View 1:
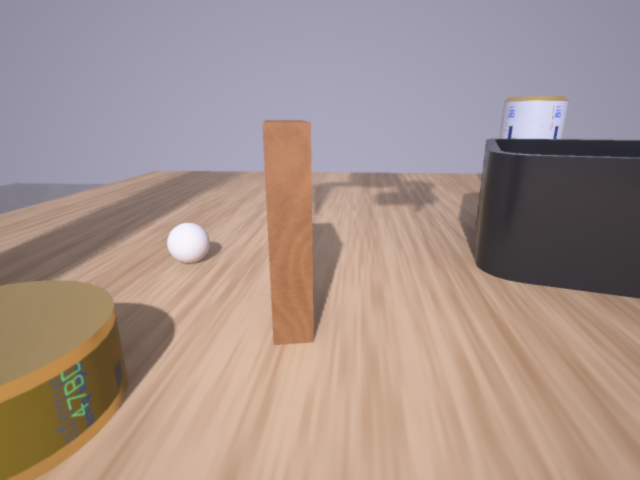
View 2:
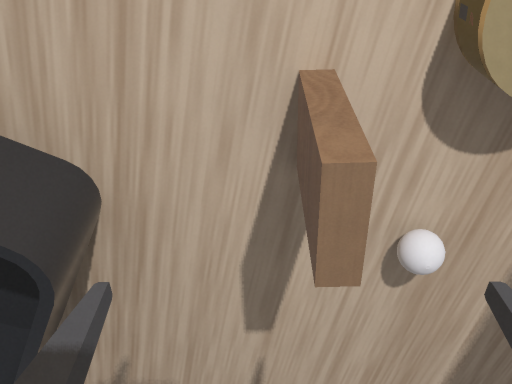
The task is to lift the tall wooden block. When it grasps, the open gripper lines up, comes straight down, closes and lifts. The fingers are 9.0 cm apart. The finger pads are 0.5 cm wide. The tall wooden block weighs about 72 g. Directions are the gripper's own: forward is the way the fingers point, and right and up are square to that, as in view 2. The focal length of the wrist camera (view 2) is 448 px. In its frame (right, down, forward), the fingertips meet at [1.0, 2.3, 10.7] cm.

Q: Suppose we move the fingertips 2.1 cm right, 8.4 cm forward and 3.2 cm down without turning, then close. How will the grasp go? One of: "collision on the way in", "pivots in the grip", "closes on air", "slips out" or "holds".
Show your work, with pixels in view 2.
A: Open fingertips: [225, 200] and [432, 200]
Their height above the table: 7.9 cm
Way in: clear.
The fingers overlap it by 2.4 cm from their tips.
Width at the pads: 1.9 cm
Once gripped, the pads press on it head-on.
Weight: about 72 g
Center of mass: [325, 165], 0.2 cm horizontally from the middle of where it's gripped
The pads can hold that.
Answer: holds
